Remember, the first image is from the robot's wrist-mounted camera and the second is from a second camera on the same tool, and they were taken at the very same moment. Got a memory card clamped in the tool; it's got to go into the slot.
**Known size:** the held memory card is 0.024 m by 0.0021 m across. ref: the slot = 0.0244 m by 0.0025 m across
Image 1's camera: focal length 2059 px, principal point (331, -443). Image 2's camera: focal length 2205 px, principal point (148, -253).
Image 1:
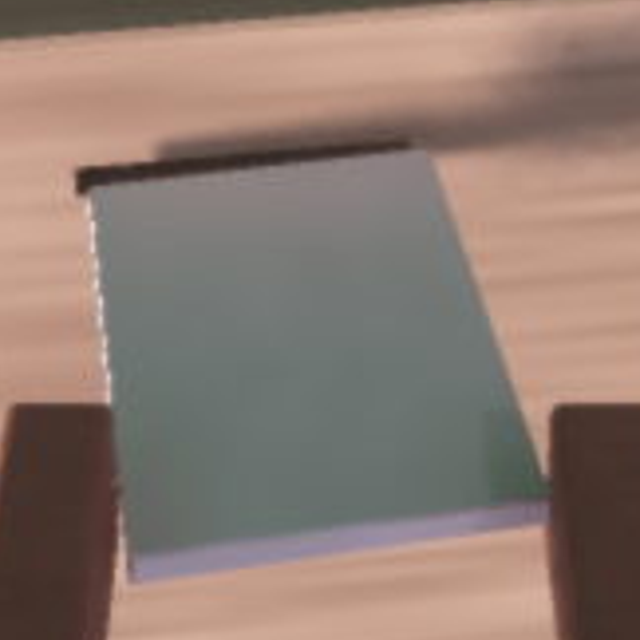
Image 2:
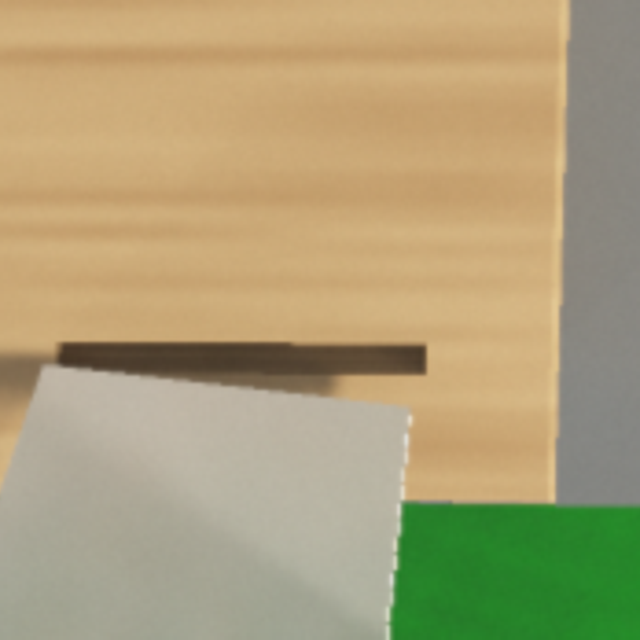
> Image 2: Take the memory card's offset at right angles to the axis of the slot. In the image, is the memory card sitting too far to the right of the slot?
No
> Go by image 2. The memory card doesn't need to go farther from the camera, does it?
No, it doesn't.
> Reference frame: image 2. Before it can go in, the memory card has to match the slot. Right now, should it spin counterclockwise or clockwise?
counterclockwise
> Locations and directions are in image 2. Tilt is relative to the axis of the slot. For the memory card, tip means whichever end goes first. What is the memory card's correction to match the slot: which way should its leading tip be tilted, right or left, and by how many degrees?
Left, 6 degrees
